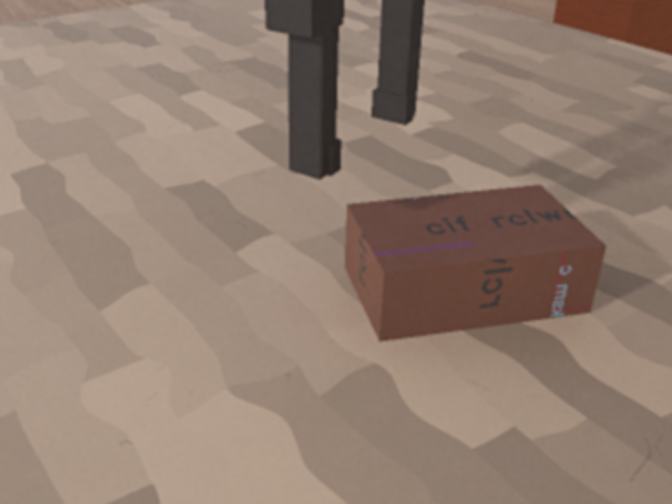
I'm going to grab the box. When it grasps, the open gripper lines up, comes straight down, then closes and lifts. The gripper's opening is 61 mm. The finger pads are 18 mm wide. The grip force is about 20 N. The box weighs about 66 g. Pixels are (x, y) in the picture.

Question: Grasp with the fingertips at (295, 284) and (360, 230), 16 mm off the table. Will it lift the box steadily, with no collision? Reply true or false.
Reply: false
